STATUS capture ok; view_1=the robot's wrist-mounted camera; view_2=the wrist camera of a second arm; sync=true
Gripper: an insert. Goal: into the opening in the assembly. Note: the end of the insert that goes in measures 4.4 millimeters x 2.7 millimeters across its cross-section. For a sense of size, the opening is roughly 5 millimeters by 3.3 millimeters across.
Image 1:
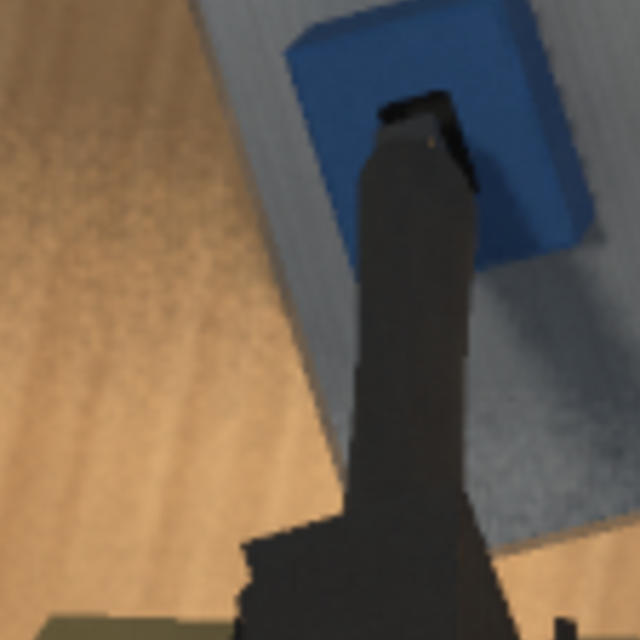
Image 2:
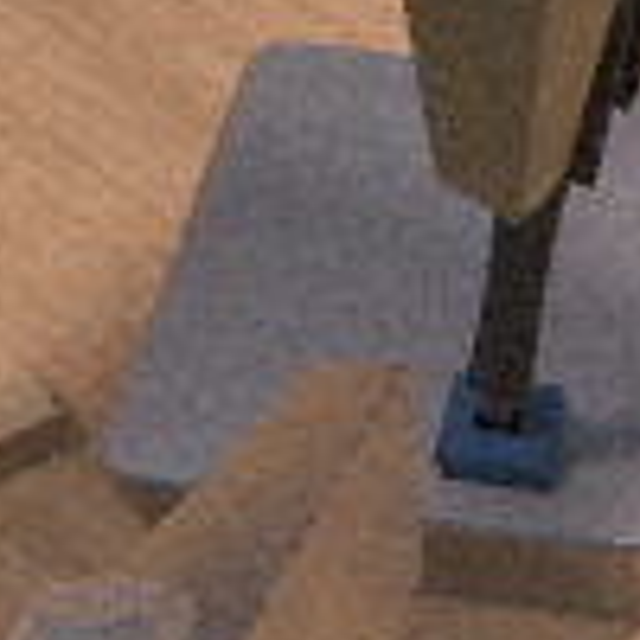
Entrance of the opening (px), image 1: [428, 150]
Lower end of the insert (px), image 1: [419, 161]
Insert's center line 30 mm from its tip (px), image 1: [406, 485]
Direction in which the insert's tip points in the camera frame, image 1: [0.02, -0.25, 0.97]
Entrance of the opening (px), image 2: [497, 418]
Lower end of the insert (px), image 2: [495, 409]
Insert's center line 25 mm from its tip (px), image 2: [519, 259]
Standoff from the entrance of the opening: 2.0 mm
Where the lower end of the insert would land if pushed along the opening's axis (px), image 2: [497, 418]
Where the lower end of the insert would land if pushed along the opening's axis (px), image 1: [427, 150]
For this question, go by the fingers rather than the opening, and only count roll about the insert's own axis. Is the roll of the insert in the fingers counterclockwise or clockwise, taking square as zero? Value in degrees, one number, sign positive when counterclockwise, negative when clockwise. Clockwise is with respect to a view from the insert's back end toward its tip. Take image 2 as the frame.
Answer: 21
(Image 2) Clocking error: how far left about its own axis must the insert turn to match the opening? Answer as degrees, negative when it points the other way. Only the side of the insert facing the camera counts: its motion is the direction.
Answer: 0
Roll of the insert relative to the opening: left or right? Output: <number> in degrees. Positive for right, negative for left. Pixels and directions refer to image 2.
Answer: 0
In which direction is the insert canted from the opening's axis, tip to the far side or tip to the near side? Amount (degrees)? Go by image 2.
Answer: 0°
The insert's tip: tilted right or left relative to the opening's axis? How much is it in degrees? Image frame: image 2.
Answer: Left, 14°
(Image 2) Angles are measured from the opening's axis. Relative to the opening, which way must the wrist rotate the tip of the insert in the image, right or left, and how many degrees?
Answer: Right, 14 degrees
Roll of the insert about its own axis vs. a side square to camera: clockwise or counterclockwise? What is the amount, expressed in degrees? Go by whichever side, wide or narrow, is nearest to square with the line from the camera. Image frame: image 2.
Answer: Can't tell exactly from this view: somewhere between 42° clockwise and 1° counterclockwise. A closer look or another angle would help.
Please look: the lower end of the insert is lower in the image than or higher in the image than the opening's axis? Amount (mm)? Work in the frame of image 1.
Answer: 0.0 mm
